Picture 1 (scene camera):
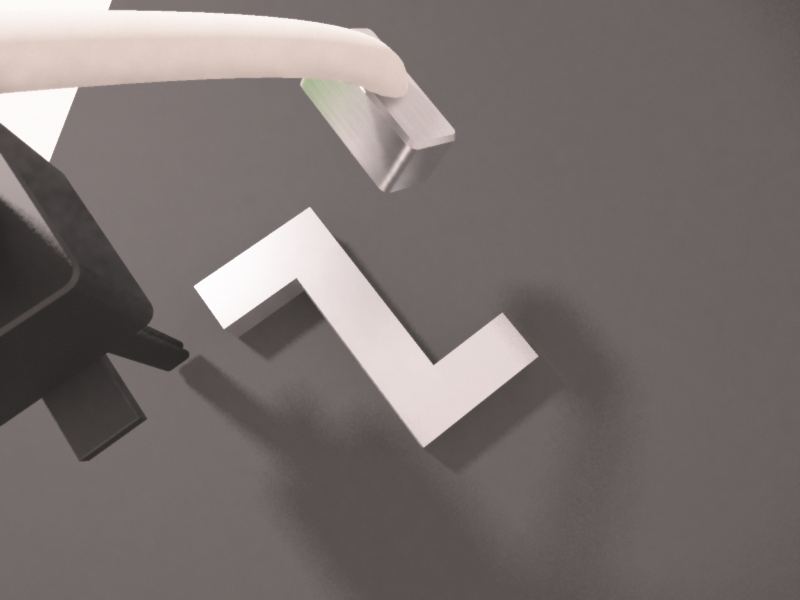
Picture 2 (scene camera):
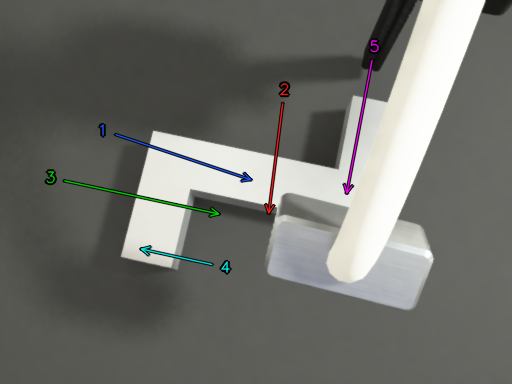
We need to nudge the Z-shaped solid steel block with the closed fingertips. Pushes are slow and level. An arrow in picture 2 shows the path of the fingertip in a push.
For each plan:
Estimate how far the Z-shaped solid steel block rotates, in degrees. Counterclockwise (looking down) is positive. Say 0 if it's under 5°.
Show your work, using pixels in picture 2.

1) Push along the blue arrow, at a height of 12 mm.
Center of mass: (264, 183)
Path: (115, 134) to (250, 179)
The line of the push goes through the center of mass.
That leaves almost no lever to turn it.
Answer: 0
